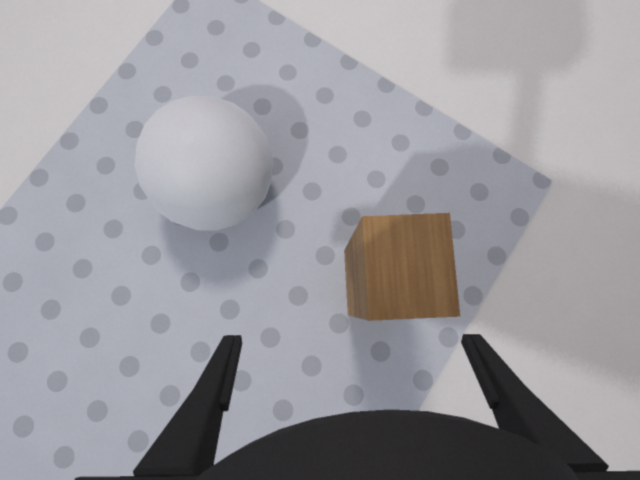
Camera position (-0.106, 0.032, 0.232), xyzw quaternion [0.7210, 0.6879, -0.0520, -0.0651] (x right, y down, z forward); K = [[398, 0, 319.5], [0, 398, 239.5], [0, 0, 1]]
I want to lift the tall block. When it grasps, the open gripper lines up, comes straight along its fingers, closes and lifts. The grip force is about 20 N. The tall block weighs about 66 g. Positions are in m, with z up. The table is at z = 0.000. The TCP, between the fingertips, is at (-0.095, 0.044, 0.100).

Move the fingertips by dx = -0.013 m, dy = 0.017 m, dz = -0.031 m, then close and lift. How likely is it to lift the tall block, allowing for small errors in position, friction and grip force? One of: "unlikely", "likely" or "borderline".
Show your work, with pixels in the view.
Open fingertips: (298, 298) and (472, 297)
Their height above the table: 0.069 m
Way in: clear.
The fingers overlap it by 0.015 m from their tips.
Width at the pads: 0.033 m
Once gripped, the pads press on it head-on.
Weight: about 66 g
Center of mass: (387, 275)
The pads can hold that.
Answer: likely
